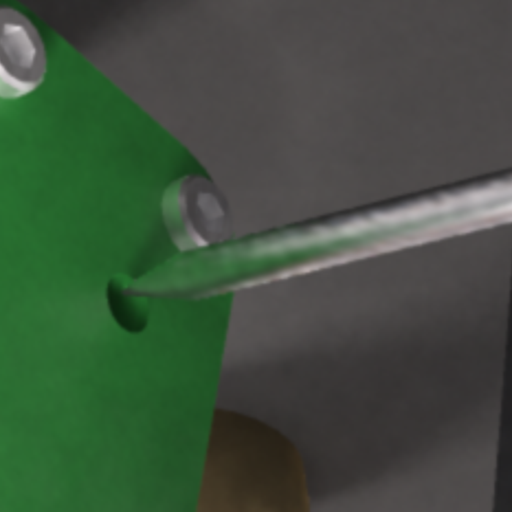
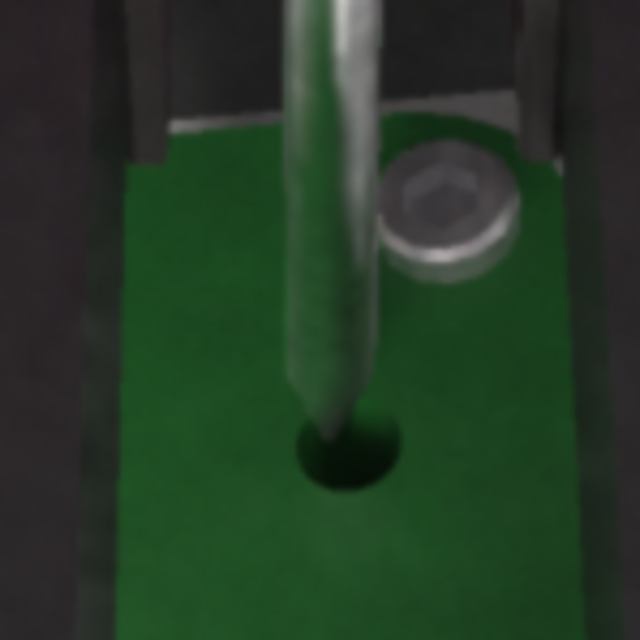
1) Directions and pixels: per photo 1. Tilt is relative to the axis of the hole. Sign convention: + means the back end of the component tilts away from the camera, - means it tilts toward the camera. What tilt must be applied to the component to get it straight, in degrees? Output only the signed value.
-5
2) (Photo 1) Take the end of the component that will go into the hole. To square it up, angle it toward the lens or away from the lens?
Away from the lens
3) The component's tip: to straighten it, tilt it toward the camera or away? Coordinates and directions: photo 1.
Away, by 5°.
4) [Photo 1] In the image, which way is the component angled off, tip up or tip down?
Tip up
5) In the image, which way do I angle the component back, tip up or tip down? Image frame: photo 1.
Tip down
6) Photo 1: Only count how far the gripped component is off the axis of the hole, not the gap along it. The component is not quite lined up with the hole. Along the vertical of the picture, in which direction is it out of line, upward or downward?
Upward
